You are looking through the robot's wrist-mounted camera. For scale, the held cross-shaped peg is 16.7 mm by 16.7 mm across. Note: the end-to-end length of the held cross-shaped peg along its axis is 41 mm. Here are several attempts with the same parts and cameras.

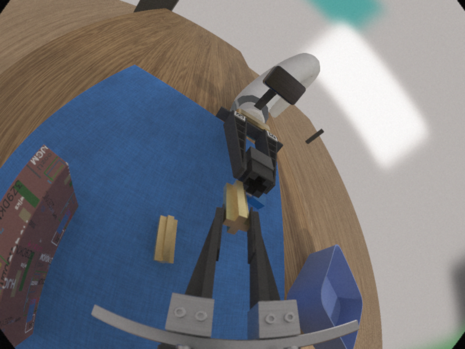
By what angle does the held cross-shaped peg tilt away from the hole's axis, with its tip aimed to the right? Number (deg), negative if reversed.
-5
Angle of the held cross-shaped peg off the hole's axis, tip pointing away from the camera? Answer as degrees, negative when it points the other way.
7

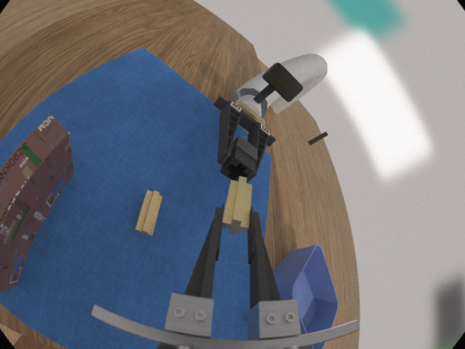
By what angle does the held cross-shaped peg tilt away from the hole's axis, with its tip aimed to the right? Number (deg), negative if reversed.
0
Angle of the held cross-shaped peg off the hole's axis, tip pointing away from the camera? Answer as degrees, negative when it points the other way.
0

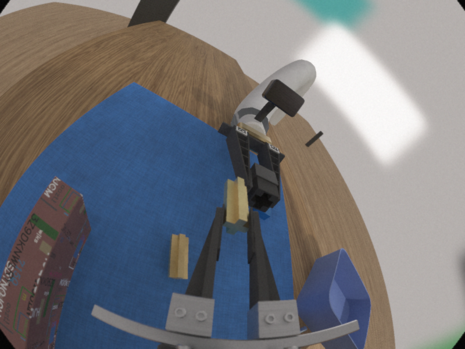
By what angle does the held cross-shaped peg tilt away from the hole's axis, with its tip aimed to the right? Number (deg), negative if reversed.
-2
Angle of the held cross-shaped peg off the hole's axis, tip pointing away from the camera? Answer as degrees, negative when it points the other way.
-3

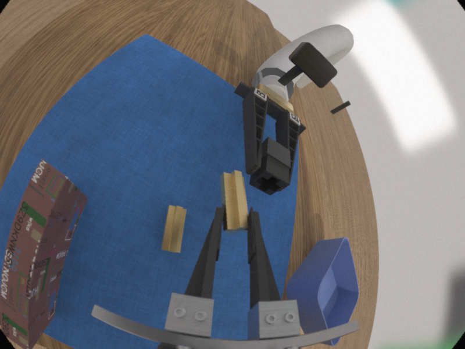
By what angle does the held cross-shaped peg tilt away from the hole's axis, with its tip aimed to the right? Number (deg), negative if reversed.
-16
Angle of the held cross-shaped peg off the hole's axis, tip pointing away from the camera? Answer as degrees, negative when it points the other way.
-10

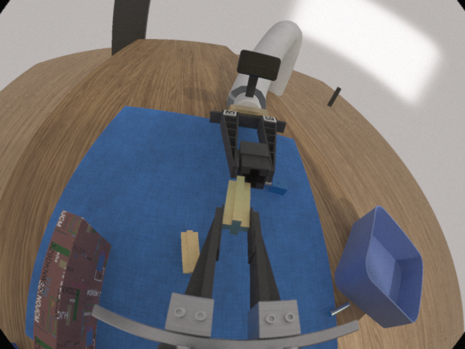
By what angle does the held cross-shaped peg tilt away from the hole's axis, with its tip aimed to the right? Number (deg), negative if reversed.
3
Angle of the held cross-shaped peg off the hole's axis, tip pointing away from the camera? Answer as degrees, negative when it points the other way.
0

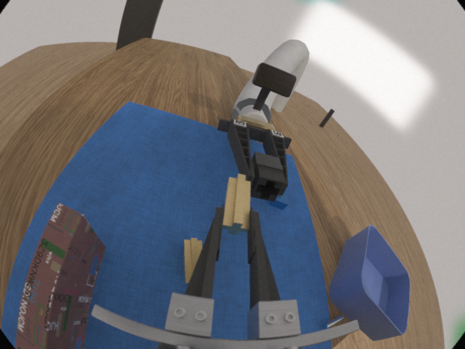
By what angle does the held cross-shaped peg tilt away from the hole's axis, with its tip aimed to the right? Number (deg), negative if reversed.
5
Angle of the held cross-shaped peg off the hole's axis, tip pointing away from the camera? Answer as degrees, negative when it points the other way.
-10

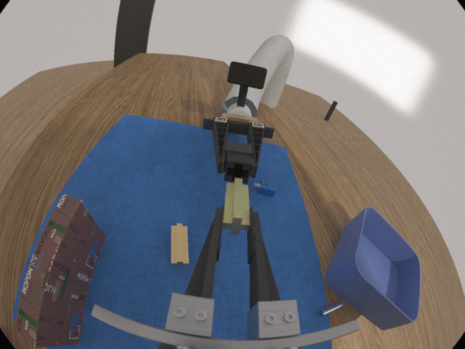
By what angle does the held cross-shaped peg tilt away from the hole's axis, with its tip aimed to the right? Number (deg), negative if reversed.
0
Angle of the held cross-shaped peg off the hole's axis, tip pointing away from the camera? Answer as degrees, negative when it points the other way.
0

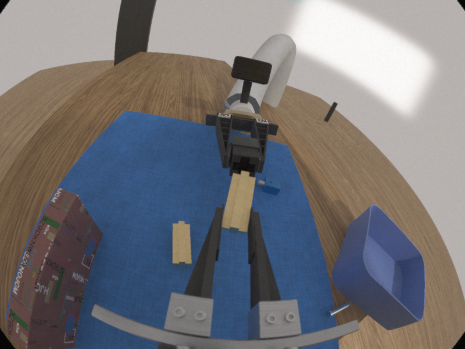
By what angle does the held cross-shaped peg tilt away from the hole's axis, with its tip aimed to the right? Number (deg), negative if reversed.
11
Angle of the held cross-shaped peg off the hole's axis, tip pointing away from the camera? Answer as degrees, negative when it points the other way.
-24
